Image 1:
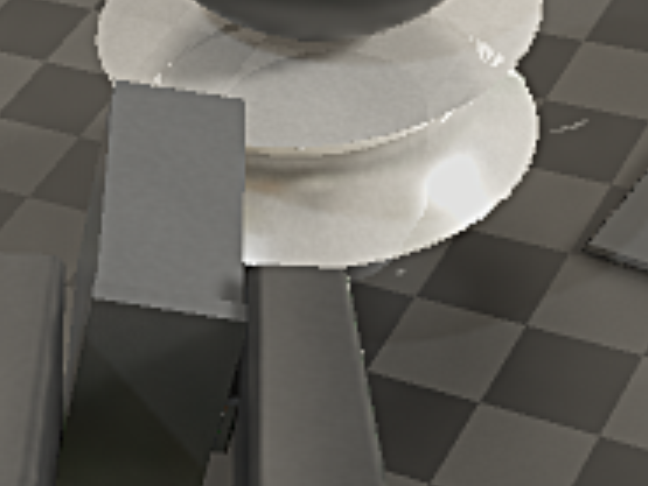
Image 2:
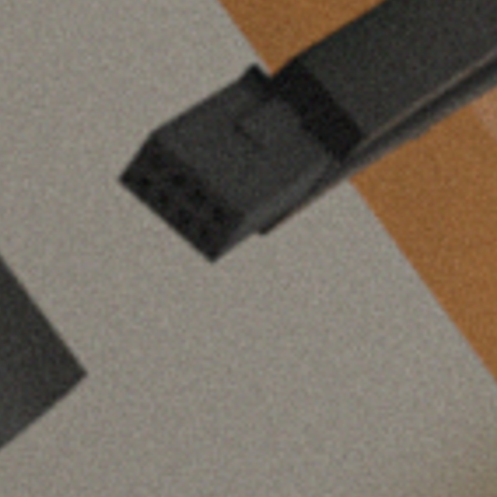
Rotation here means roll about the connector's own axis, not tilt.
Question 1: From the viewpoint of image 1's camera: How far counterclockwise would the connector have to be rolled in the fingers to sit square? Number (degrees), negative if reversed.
8.2
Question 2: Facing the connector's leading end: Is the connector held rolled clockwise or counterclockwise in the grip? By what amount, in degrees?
8.2° counterclockwise
